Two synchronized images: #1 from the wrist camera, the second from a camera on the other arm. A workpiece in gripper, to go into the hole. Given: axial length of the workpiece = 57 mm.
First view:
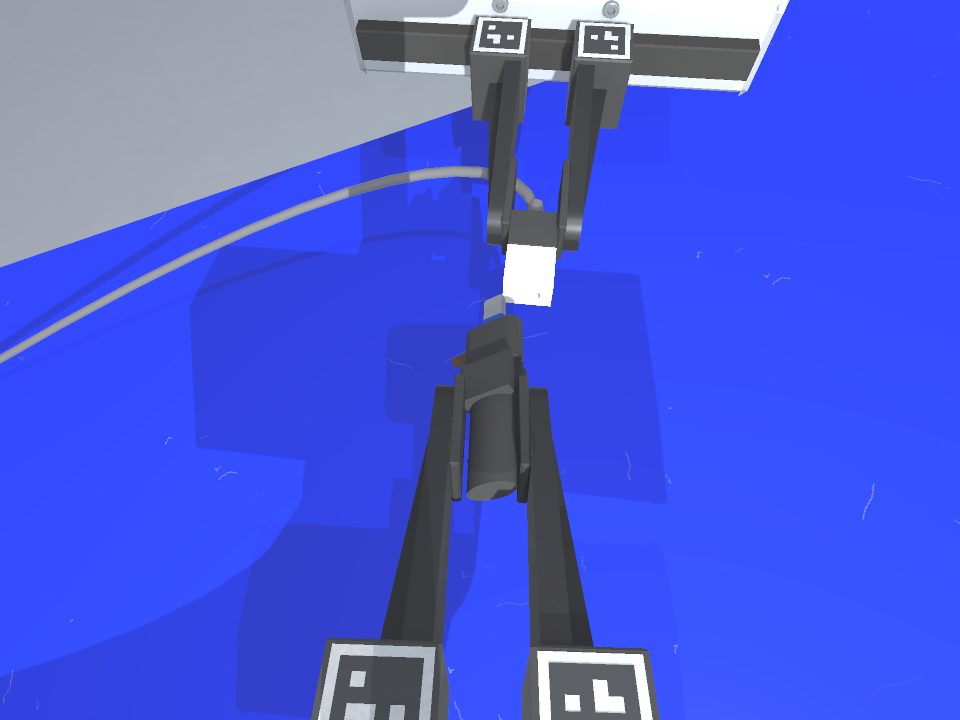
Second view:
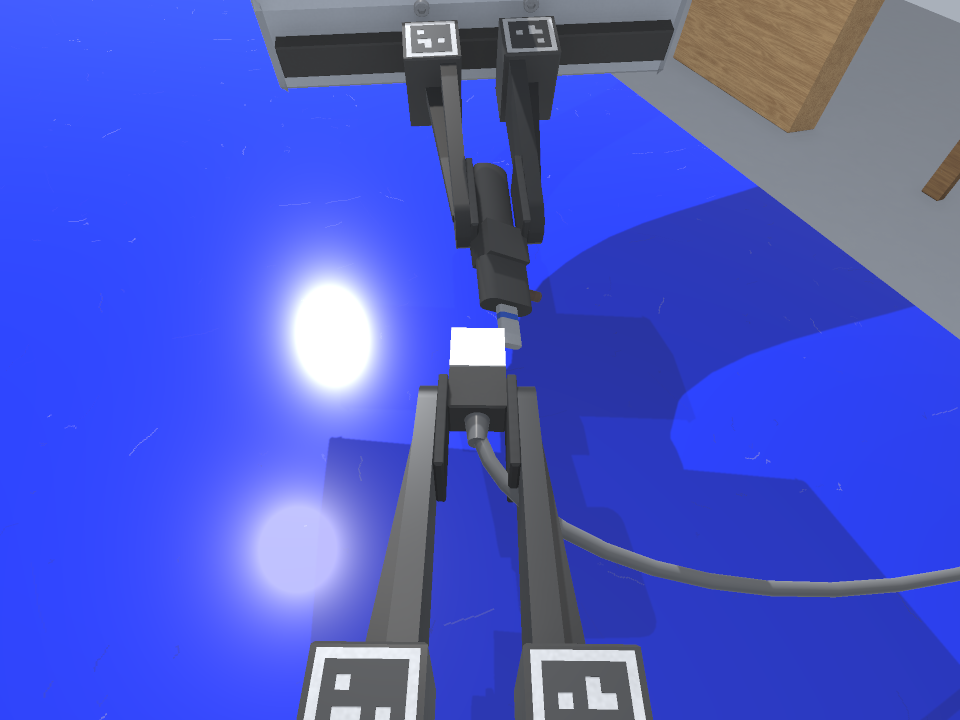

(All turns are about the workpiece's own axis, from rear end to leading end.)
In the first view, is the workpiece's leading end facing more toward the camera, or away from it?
away
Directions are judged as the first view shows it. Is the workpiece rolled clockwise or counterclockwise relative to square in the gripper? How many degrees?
counterclockwise, 31°
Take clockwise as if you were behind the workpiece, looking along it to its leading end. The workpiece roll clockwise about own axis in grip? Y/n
no
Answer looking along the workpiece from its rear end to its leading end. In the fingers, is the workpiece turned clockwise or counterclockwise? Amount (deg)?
counterclockwise, 31°
